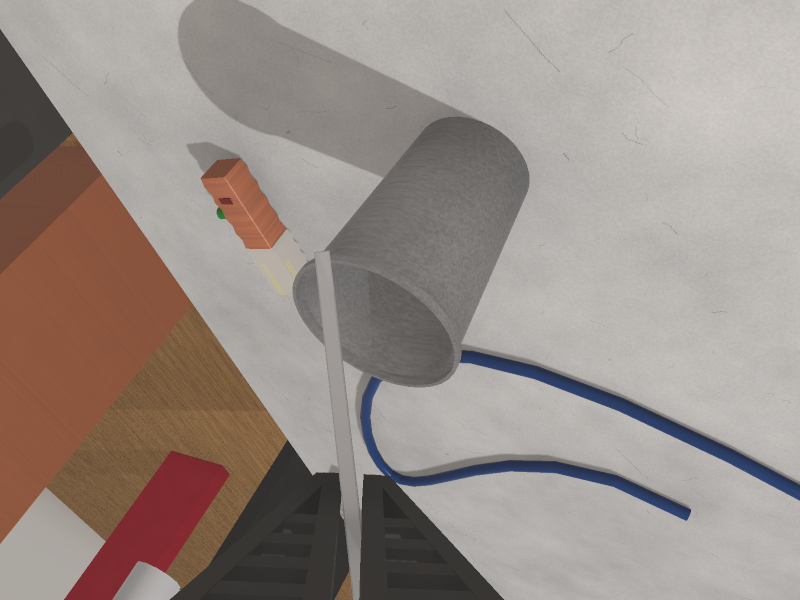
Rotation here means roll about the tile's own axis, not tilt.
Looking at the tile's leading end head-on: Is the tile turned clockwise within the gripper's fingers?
yes

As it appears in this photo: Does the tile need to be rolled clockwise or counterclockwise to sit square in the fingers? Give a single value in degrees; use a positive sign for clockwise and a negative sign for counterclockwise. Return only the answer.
10
